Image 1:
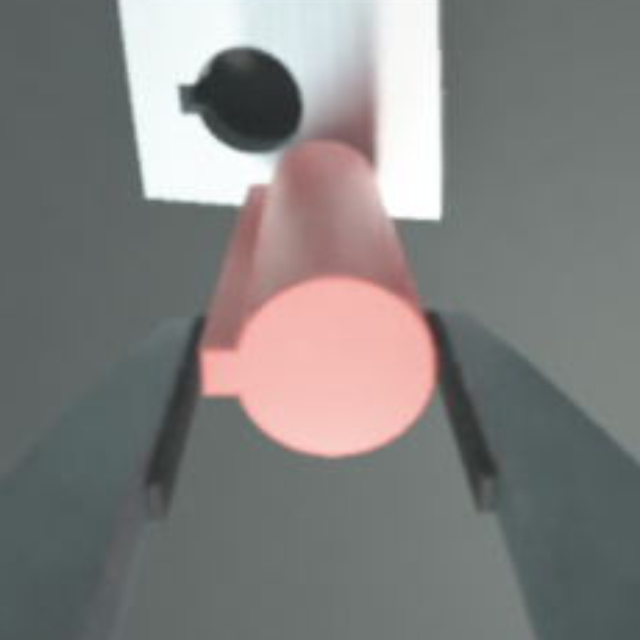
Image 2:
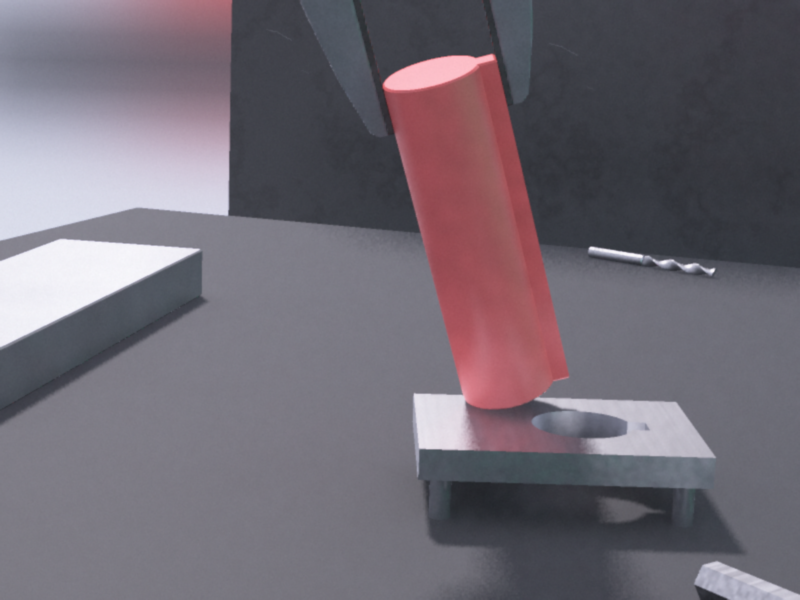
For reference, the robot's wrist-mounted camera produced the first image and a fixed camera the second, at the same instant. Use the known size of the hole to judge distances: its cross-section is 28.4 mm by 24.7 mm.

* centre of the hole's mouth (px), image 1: (247, 101)
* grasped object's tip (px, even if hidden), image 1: (323, 194)
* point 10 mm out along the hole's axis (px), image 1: (230, 118)
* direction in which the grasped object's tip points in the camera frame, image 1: [0.00, -0.17, 0.98]
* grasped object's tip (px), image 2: (508, 387)
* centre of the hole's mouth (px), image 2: (582, 424)
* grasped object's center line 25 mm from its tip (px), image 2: (487, 299)
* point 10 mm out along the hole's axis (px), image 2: (584, 384)
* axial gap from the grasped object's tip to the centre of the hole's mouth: 4.0 mm
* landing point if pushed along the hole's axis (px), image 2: (508, 402)
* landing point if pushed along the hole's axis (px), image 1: (327, 186)

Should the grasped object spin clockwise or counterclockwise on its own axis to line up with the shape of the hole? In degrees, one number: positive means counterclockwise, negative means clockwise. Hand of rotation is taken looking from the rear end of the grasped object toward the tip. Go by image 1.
0

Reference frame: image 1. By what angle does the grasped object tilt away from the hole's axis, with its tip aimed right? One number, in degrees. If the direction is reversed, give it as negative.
-15

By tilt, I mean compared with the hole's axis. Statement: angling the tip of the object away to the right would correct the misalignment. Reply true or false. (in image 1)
true

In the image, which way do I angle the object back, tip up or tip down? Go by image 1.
Tip up

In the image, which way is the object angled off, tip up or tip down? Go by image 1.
Tip down

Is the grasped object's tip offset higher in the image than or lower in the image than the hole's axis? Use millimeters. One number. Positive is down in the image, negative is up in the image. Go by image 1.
+17.7

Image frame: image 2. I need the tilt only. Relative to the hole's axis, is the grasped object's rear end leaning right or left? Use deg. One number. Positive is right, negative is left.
-15
